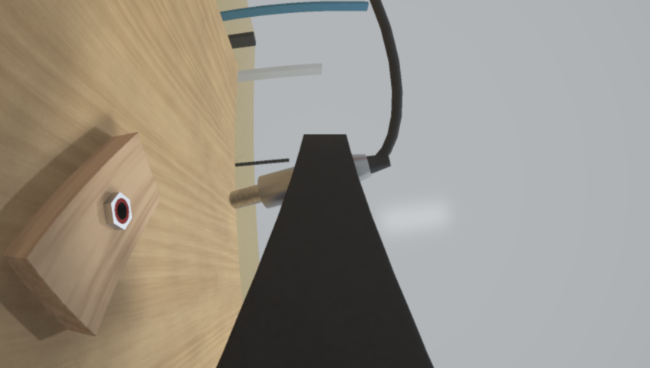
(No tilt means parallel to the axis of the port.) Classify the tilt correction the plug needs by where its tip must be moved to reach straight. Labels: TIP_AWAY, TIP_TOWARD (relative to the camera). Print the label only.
TIP_TOWARD
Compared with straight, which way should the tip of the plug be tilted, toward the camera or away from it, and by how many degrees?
Toward the camera, 11°
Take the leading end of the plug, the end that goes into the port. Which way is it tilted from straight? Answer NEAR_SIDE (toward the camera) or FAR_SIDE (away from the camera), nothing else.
FAR_SIDE
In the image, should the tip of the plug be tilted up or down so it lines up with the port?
up
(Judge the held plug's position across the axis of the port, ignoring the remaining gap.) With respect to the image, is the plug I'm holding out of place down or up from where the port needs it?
up
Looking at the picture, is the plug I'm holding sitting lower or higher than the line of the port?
higher
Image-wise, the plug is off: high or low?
High
